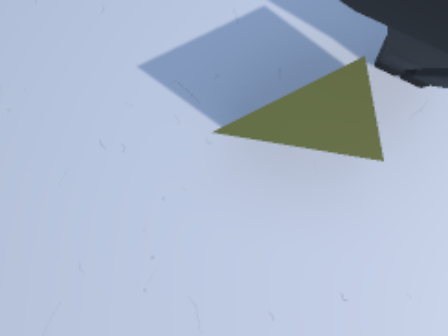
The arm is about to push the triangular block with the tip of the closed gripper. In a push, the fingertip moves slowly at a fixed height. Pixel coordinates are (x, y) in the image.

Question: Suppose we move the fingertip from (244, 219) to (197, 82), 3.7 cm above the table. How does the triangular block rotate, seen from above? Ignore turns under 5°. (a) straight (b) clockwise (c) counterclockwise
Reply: b
